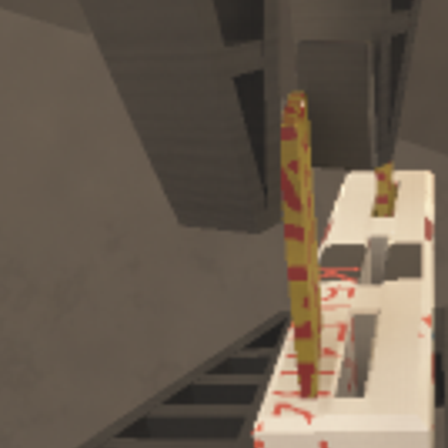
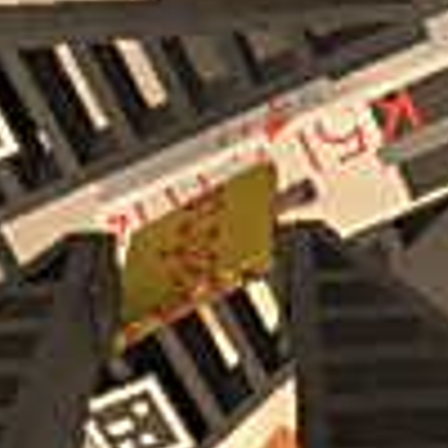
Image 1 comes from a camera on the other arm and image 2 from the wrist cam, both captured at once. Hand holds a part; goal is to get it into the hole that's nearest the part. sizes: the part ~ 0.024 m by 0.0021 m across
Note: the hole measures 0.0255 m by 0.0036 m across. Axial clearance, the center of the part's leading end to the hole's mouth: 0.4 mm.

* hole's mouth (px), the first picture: (357, 348)
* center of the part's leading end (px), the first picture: (312, 356)
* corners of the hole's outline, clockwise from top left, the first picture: (351, 310), (377, 310), (364, 394), (333, 395)
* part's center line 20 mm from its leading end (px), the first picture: (299, 205)
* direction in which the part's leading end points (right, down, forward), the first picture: [0.02, 0.93, 0.36]
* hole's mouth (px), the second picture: (236, 222)
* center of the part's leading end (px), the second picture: (202, 199)
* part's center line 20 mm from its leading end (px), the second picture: (196, 259)
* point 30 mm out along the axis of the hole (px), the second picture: (232, 320)
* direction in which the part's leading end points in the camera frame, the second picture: [-0.04, -0.37, 0.93]
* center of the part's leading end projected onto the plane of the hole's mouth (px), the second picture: (203, 198)
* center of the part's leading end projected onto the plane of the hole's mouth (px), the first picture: (312, 359)

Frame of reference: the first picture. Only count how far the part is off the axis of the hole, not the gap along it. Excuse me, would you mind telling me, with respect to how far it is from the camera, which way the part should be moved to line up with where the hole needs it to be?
Farther from the camera

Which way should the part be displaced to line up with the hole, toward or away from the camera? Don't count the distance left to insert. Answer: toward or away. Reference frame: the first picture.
away

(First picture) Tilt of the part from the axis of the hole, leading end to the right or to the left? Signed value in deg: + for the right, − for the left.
0.0

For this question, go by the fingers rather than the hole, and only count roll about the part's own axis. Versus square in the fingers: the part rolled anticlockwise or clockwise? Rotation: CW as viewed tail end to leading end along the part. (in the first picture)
anticlockwise

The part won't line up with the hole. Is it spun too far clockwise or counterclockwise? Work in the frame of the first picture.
It's spun 5.3° too far counterclockwise.
